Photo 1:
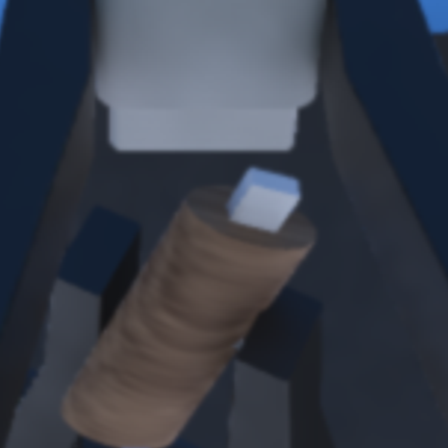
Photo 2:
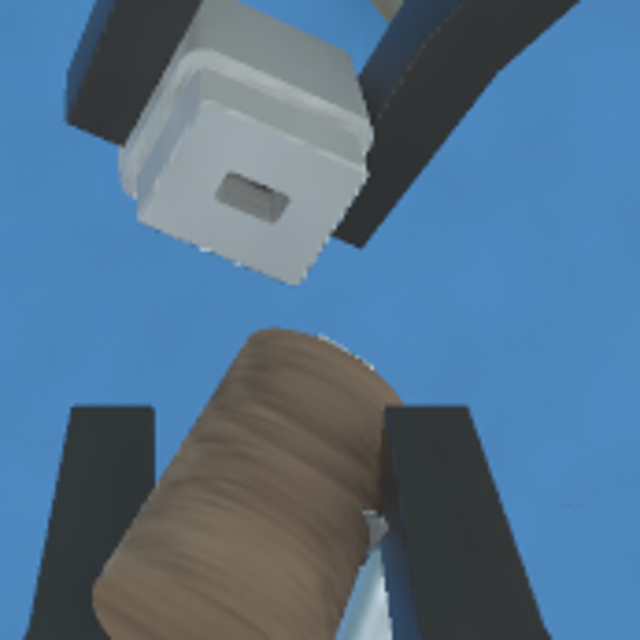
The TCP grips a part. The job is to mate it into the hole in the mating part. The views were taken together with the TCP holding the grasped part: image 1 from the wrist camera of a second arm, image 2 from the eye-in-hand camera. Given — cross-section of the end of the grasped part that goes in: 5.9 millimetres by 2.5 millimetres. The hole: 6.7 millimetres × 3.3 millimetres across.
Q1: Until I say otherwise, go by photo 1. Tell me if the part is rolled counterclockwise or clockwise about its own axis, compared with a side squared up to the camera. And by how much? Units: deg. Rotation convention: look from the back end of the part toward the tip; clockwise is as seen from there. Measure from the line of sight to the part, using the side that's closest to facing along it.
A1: clockwise, 29 deg
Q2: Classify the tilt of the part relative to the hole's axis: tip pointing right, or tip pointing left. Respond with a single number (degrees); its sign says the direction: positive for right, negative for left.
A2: +20
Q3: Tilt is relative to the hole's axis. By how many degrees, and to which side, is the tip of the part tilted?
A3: 20° to the right
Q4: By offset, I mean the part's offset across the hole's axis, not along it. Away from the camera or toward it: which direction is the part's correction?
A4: Toward the camera.
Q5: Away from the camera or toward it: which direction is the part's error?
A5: Away from the camera.
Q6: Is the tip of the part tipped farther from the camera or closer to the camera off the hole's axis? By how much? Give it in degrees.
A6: farther, 4 deg
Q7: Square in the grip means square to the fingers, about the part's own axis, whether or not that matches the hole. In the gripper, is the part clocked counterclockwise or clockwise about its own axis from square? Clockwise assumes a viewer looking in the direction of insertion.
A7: clockwise
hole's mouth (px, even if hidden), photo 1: (199, 98)
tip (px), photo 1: (275, 182)
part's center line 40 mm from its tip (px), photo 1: (141, 384)
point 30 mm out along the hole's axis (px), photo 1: (190, 280)
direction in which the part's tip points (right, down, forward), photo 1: [0.35, -0.75, -0.56]
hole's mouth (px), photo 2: (252, 198)
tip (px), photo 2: (340, 360)
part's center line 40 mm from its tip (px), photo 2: (231, 586)
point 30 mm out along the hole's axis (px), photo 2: (282, 383)
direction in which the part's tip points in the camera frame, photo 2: [0.28, -0.38, 0.88]
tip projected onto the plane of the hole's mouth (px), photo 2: (319, 260)
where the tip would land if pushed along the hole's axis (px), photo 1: (286, 75)
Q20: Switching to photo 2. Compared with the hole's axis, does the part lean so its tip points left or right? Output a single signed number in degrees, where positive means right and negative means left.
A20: +15
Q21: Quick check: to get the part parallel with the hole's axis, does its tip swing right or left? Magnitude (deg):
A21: left, 15 deg
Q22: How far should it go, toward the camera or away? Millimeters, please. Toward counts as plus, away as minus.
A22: +8.0 mm
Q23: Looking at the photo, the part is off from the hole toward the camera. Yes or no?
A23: No
